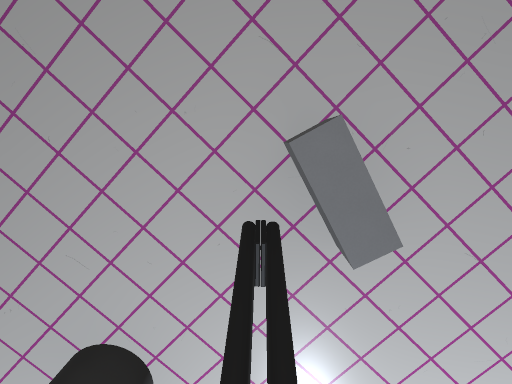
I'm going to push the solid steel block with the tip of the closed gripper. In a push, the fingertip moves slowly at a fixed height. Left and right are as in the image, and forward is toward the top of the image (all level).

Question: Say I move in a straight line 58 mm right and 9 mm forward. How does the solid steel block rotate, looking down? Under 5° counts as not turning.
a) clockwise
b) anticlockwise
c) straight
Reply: b

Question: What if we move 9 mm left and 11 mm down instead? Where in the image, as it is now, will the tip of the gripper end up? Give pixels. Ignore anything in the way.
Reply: (243, 231)

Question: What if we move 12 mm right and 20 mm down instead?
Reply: (284, 226)

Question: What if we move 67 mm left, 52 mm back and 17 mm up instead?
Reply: (103, 369)
